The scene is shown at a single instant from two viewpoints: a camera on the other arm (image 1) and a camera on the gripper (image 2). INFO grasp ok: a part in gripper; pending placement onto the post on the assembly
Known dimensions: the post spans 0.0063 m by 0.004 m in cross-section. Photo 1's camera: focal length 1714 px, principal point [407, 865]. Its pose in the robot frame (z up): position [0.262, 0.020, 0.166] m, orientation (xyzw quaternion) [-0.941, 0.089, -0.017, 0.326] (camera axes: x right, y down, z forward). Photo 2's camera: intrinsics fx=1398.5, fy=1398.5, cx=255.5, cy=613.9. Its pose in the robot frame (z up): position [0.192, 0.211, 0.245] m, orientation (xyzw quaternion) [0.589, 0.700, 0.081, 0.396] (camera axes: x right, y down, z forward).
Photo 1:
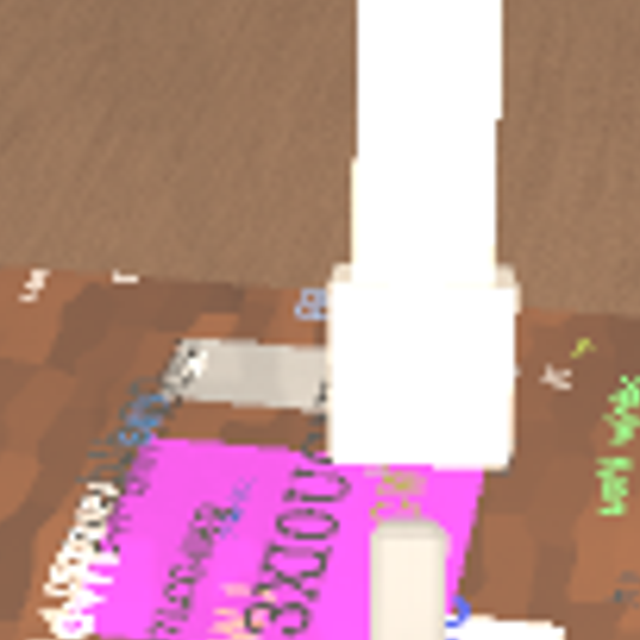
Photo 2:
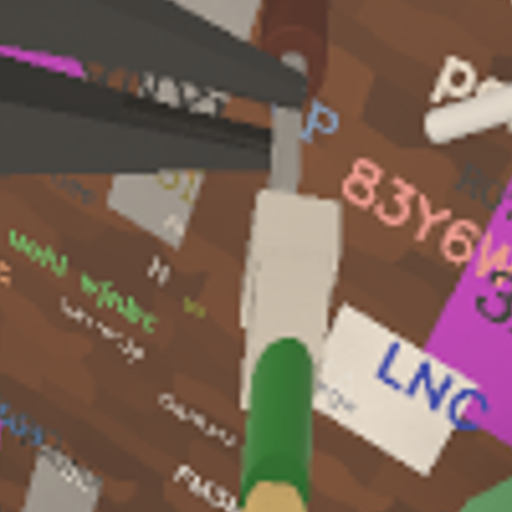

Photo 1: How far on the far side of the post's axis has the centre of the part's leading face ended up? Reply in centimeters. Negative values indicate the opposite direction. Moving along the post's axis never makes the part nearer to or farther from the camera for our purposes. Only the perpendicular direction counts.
0.18
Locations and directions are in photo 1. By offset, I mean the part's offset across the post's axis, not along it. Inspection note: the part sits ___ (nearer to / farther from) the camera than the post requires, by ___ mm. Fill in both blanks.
Farther from, 1.8 mm
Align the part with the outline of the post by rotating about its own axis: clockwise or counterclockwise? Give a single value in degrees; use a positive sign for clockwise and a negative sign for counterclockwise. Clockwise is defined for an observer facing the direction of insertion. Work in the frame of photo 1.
0
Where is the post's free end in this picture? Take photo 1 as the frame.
[409, 521]
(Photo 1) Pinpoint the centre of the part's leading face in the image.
[419, 448]
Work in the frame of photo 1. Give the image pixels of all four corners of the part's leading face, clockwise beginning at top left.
[336, 430], [503, 433], [509, 468], [330, 464]
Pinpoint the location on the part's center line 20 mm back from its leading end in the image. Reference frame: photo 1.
[425, 183]
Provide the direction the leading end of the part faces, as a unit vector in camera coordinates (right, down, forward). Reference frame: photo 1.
[-0.02, 0.89, 0.46]
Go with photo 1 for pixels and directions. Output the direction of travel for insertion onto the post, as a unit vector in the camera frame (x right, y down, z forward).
[-0.02, 0.89, 0.45]
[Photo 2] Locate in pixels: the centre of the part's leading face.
[291, 238]
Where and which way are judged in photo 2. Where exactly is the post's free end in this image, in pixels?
[281, 210]
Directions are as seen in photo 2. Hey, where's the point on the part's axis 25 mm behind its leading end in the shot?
[284, 343]
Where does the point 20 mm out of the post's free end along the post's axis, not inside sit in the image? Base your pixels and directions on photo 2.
[276, 290]
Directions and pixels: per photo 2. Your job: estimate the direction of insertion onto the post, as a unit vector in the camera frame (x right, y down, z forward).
[0.05, -0.73, 0.68]
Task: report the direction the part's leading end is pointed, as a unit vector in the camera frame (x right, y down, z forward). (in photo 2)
[0.05, -0.73, 0.68]
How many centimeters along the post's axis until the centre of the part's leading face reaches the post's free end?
0.55 cm
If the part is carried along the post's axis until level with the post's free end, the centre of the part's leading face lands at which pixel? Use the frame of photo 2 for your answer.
[293, 217]
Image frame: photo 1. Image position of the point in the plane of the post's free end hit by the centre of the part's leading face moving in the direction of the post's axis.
[418, 516]
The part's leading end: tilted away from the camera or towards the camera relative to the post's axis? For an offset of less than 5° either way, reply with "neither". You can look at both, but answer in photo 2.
neither
